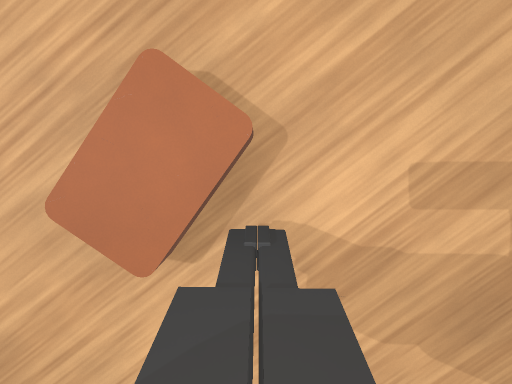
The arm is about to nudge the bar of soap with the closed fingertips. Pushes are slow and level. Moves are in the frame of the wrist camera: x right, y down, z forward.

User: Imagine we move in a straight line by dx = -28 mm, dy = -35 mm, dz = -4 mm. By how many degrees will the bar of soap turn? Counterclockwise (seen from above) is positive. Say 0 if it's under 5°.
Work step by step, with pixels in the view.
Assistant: The push goes from (257, 238) to (198, 166).
In the view, it goes mostly up.
The center of mass is at (157, 167).
The push's line passes right of the center of mass.
Pushing up, right of the center of mass, turns it counterclockwise.
Answer: 17
